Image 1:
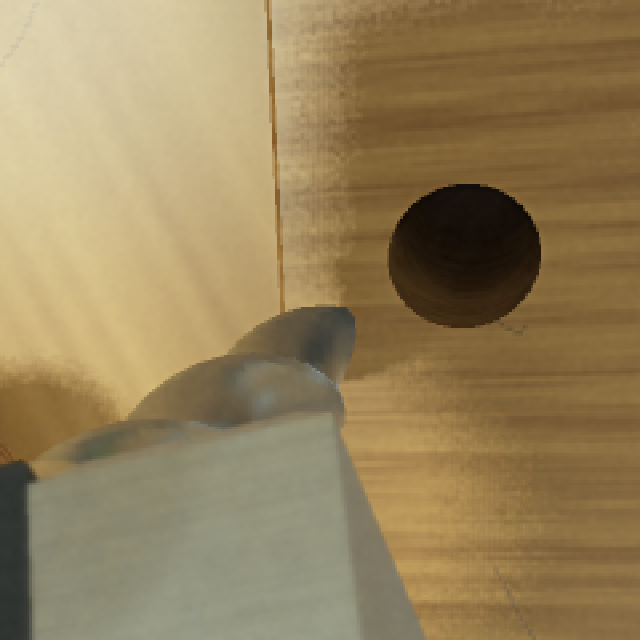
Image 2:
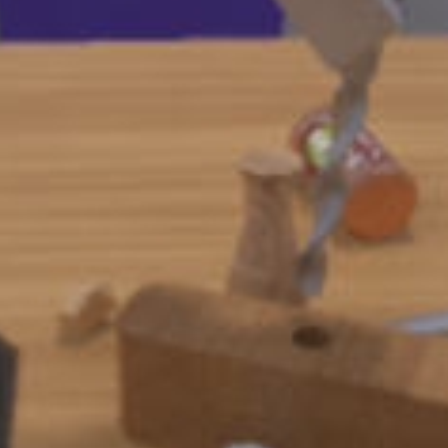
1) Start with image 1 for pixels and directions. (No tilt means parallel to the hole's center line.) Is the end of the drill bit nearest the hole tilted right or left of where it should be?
right
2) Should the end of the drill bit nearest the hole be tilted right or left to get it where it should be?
left
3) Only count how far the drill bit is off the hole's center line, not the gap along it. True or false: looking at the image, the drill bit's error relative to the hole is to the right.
False
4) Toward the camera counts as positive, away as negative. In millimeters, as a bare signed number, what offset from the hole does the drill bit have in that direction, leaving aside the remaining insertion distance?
-8.1
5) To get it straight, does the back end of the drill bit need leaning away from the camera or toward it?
Away from the camera
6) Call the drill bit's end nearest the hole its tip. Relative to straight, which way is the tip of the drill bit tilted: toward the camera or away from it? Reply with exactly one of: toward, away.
away
